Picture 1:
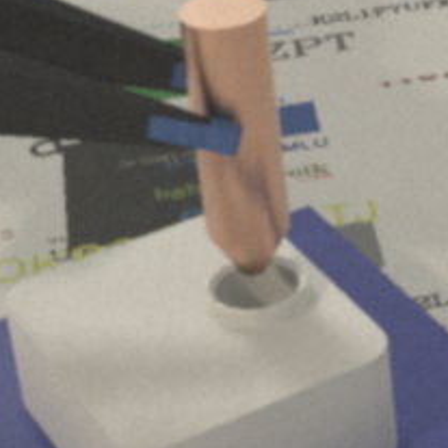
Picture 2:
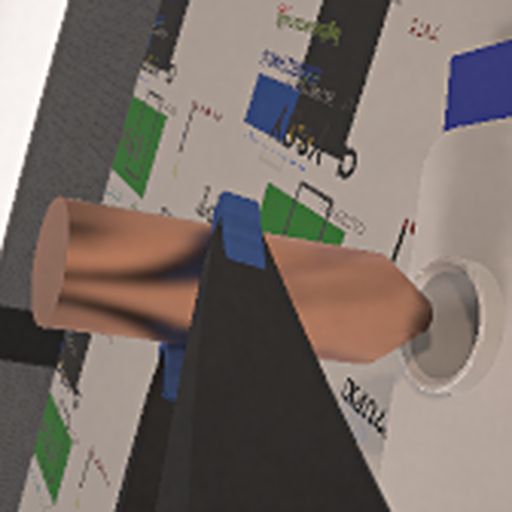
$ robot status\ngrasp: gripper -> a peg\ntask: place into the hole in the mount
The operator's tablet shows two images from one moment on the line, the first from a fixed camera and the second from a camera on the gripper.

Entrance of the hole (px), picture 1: (256, 281)
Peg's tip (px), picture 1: (253, 268)
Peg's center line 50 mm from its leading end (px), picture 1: (234, 105)
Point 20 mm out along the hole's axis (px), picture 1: (248, 219)
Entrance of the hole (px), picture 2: (438, 323)
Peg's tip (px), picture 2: (421, 315)
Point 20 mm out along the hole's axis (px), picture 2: (360, 310)
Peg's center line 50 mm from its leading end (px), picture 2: (197, 283)
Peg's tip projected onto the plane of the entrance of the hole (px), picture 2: (440, 318)
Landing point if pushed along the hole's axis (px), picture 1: (255, 284)

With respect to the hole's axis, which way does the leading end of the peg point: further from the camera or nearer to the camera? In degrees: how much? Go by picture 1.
Nearer, 2°

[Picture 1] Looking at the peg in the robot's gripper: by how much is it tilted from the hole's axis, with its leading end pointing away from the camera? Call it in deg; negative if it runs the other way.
-2

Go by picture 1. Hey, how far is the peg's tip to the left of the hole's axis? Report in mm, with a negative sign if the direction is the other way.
0.3

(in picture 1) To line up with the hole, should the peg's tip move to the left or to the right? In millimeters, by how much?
Right, 0.3 mm
